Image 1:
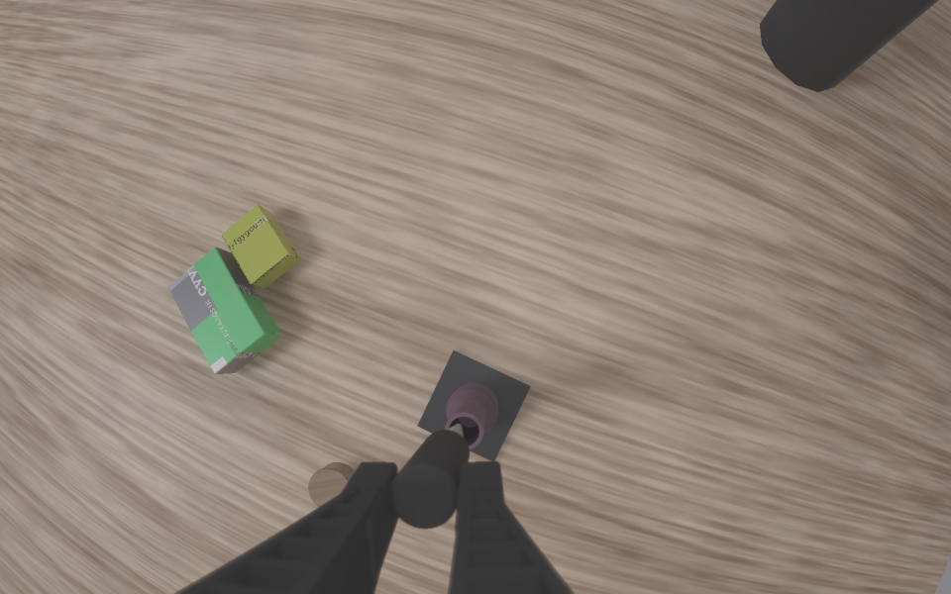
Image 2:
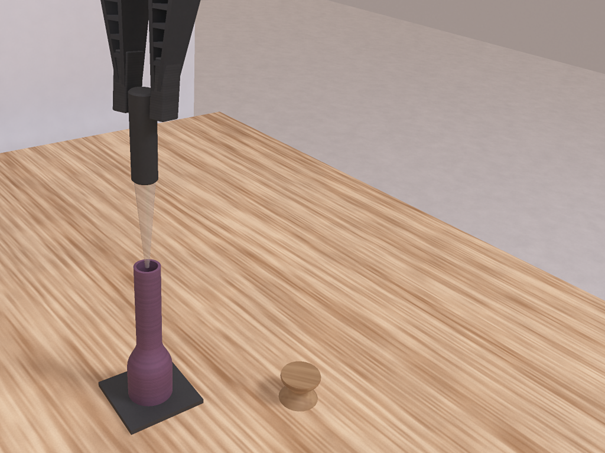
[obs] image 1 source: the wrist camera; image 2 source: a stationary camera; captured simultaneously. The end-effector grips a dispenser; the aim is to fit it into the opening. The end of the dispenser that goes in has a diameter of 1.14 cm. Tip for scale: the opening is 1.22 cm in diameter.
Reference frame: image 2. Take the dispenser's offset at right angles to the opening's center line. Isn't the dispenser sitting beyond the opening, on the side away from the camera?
No
